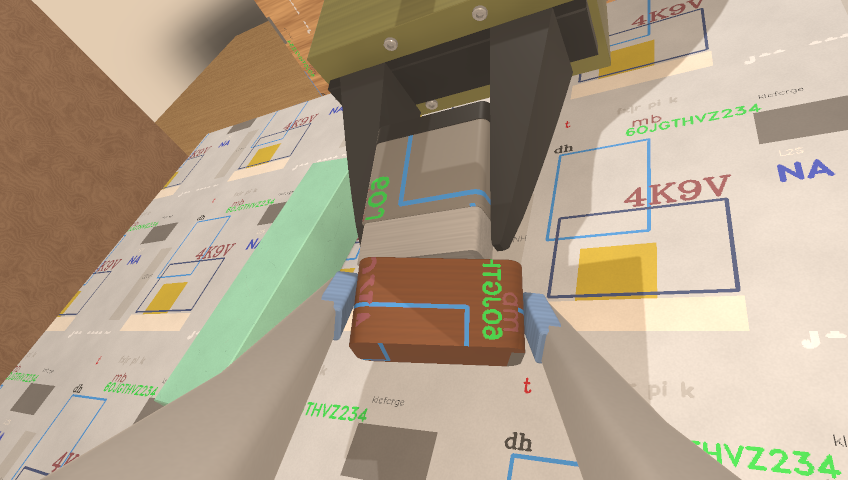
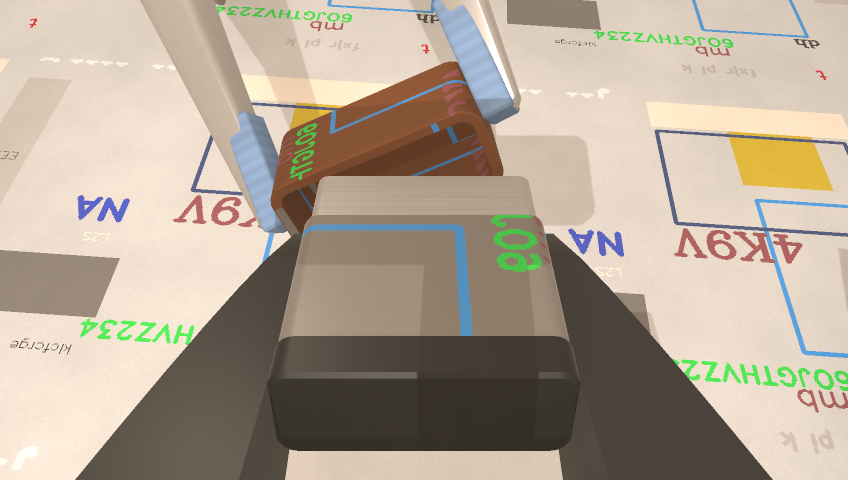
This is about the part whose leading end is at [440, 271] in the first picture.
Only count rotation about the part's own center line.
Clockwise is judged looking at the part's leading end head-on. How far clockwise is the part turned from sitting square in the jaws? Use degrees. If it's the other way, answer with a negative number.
7
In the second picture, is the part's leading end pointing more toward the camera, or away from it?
toward
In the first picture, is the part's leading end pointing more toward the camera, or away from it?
away
